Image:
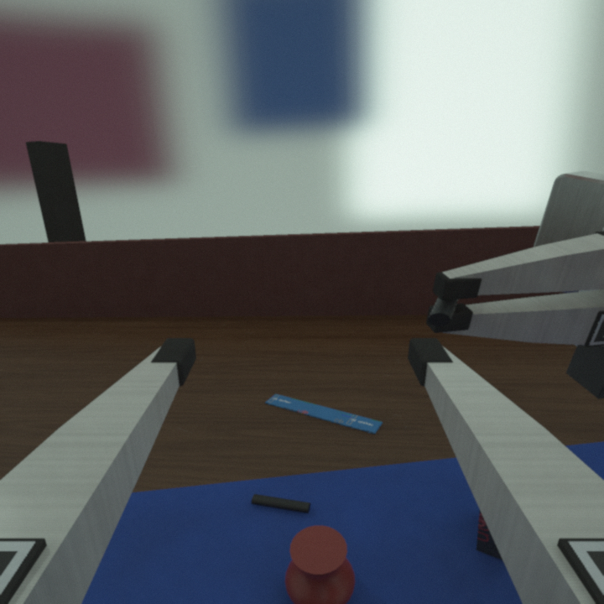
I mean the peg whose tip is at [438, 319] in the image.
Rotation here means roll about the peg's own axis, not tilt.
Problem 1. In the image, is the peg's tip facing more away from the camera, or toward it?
Toward
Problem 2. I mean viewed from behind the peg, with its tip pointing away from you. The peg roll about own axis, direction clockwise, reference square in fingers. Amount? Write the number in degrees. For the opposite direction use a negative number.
22
